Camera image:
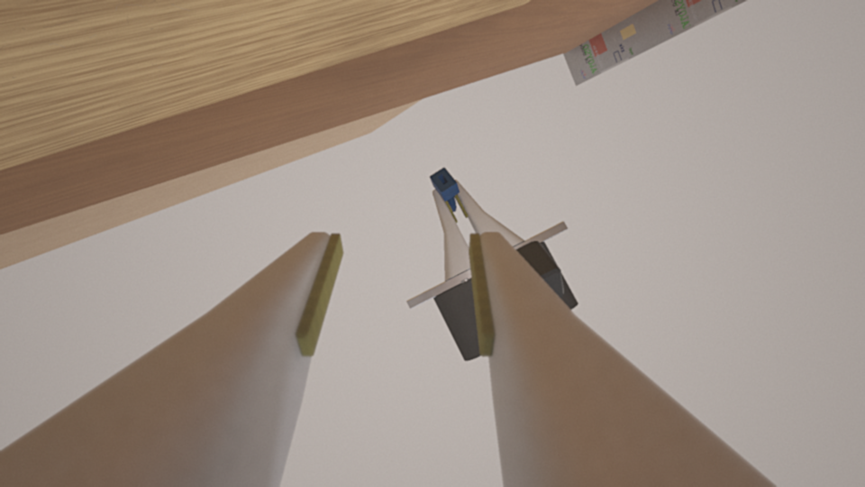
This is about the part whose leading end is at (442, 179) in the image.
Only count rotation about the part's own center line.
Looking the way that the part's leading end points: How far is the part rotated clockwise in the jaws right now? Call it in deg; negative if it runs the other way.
7
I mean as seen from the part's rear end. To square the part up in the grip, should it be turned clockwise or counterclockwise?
Counterclockwise
